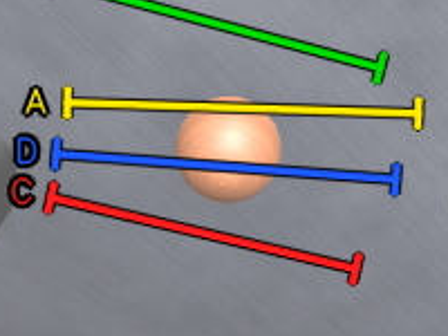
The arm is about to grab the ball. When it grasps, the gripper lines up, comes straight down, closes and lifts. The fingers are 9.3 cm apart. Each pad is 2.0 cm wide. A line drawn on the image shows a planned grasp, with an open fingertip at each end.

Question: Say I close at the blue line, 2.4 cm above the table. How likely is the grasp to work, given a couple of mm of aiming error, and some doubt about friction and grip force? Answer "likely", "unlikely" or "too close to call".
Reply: unlikely
